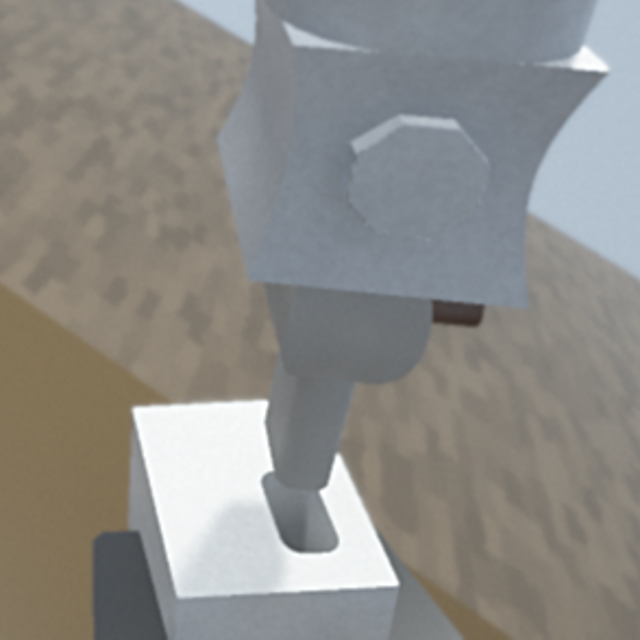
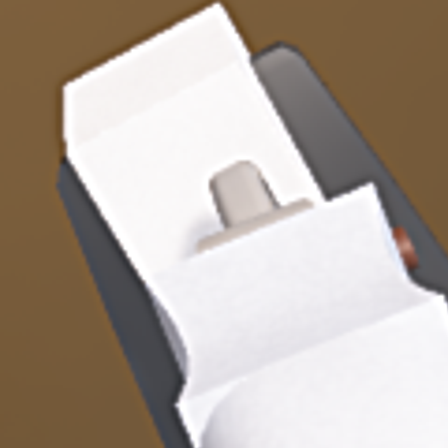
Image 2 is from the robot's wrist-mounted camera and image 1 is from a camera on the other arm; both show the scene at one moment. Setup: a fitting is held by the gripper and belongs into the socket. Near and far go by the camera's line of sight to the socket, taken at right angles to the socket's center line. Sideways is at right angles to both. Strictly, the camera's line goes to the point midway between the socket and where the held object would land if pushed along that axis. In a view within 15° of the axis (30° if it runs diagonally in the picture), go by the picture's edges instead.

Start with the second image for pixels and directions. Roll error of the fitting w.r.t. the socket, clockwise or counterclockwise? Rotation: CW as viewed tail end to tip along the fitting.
clockwise

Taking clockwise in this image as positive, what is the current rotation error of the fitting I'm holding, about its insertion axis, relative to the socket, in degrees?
+8°

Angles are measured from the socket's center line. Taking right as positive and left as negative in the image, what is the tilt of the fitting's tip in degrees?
-4°

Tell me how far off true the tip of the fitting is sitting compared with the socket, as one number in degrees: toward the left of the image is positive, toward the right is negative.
4°

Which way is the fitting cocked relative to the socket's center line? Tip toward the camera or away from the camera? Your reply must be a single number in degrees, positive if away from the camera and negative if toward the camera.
+1

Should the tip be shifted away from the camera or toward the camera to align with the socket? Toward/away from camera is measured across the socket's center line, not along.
away

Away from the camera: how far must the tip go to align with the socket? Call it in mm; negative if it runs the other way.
+3

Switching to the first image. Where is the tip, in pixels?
[294, 453]

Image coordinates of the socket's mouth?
[298, 509]

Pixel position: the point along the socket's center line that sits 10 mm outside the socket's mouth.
[309, 435]

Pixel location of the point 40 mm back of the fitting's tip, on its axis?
[378, 102]

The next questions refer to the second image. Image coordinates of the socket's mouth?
[249, 205]

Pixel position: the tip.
[242, 205]

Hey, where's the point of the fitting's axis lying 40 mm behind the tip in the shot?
[333, 413]

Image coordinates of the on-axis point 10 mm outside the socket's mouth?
[261, 249]

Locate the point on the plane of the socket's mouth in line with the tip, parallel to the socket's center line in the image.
[237, 185]

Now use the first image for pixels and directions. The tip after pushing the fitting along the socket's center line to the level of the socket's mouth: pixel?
[289, 488]

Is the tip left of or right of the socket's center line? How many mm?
left, 1 mm

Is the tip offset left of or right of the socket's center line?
left
